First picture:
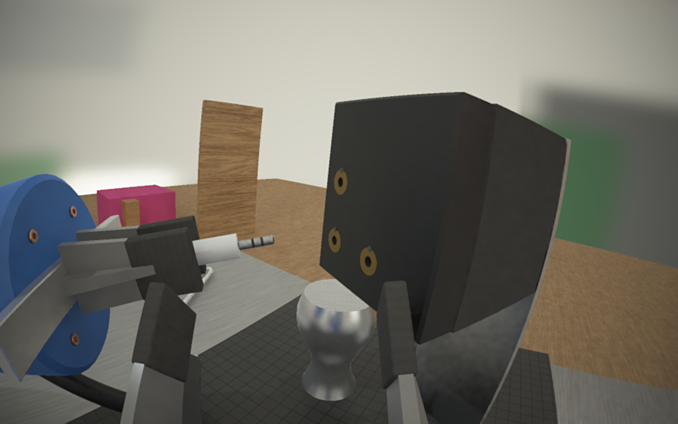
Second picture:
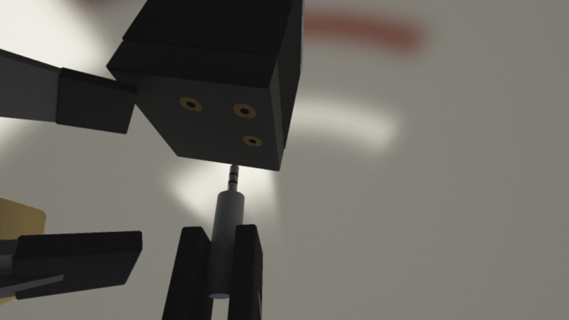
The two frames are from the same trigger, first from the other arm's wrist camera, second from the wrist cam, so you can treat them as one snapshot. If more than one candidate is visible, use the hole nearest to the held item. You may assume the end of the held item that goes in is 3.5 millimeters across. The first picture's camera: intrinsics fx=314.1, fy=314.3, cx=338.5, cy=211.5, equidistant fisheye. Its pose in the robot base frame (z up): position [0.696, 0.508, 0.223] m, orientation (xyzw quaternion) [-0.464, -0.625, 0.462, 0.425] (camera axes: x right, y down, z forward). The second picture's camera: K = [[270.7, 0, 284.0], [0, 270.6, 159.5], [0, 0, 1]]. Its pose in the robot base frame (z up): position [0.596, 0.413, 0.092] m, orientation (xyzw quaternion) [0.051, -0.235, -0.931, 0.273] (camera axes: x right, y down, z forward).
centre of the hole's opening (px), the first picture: [334, 240]
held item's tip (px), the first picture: [274, 239]
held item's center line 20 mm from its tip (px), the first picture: [222, 248]
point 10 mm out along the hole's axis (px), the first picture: [312, 242]
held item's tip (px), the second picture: [234, 166]
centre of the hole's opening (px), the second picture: [244, 111]
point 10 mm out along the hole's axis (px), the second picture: [238, 130]
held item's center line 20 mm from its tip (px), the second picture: [229, 212]
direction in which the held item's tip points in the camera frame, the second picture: [-0.03, -0.77, 0.63]
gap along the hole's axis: 25.5 mm
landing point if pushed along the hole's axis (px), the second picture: [250, 113]
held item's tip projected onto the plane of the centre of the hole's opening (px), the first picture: [332, 235]
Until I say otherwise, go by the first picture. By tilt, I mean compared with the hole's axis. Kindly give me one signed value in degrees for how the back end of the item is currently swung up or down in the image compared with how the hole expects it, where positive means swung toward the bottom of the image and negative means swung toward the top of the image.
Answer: +7°
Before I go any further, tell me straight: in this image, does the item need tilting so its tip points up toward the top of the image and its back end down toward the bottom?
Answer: No
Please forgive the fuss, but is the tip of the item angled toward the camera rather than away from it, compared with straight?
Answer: Yes
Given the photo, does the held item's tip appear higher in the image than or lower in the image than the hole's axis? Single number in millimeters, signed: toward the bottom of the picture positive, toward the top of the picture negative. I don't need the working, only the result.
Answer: -1.9
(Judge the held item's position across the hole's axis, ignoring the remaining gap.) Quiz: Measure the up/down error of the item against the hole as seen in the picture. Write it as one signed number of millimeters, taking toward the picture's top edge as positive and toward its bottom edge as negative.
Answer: +1.9 mm
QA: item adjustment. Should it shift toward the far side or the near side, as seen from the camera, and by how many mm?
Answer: Near side, 1.6 mm
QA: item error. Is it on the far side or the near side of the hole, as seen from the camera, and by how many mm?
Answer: Far side, 1.6 mm
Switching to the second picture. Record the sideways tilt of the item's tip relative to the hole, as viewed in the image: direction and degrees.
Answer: Left, 8°
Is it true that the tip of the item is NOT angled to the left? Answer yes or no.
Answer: no
